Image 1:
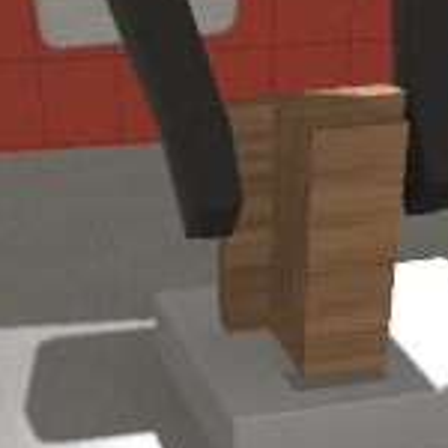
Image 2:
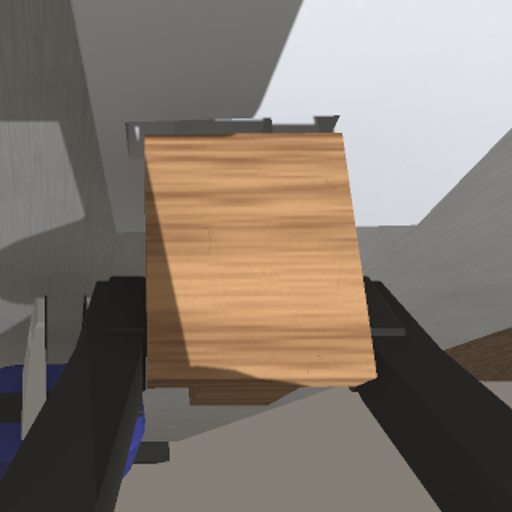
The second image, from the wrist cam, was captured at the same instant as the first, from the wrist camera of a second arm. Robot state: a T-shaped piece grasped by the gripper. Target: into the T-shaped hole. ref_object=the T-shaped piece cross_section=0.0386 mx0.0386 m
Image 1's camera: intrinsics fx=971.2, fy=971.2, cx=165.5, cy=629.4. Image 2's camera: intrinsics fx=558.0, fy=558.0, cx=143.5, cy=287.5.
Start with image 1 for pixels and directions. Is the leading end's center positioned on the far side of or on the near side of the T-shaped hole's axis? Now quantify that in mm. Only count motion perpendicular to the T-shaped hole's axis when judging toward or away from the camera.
Far side, 0.8 mm

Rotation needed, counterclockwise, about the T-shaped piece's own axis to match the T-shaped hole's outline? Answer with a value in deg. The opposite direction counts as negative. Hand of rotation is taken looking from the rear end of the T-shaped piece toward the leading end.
2.2

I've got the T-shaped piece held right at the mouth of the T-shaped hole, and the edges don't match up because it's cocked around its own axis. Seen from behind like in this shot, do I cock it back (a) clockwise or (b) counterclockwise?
b
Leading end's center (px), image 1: (318, 339)
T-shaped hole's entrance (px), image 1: (312, 350)
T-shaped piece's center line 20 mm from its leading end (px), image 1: (322, 250)
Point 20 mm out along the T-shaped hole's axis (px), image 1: (316, 262)
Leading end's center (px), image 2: (229, 182)
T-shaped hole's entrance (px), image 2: (221, 174)
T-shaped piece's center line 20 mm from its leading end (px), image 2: (234, 264)
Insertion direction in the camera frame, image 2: [-0.01, -0.94, 0.33]
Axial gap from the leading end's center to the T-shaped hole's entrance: 2.3 mm
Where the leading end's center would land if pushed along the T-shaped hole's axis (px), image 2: (228, 173)
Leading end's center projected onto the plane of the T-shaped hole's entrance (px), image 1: (318, 349)
